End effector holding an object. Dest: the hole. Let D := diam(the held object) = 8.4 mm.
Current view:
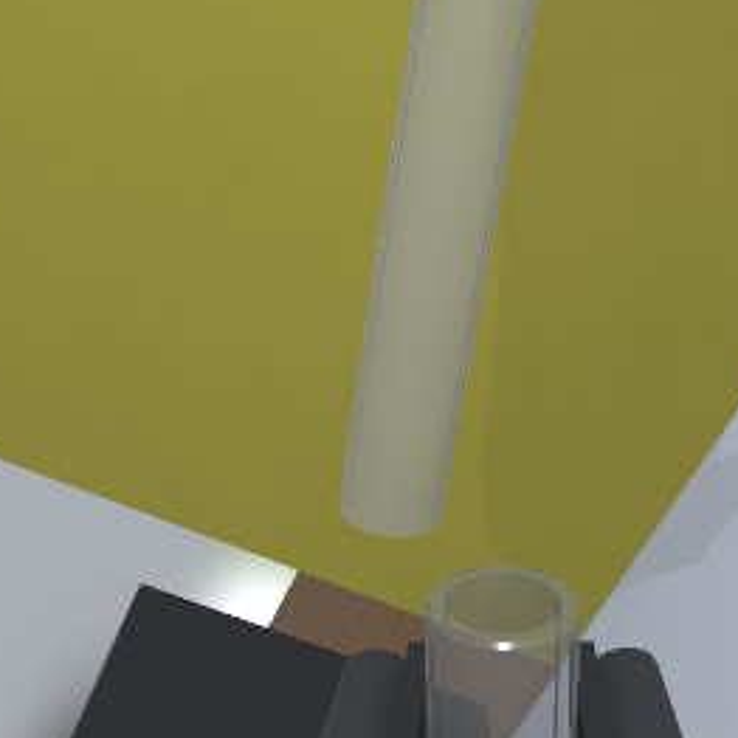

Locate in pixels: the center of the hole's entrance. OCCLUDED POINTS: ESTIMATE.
(502, 601)
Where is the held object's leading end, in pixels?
(390, 510)
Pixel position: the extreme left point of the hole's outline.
(445, 602)
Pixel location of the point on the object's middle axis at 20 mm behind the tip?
(428, 279)
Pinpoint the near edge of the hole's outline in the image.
(506, 633)
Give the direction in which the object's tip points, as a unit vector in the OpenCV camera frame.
[-0.18, 0.94, 0.30]
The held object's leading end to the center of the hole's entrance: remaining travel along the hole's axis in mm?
7 mm
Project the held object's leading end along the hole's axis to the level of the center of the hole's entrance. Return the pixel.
(391, 584)
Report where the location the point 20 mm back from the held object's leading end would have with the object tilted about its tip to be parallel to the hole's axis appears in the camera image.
(384, 272)
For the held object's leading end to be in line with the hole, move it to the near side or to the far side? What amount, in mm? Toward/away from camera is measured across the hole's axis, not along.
3 mm to the near side
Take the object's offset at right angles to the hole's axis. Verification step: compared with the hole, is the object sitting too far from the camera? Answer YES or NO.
YES
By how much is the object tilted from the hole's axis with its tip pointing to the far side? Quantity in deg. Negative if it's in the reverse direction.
3
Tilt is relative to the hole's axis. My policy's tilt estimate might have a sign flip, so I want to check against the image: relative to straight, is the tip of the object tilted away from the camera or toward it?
The tip is tilted away from the camera.
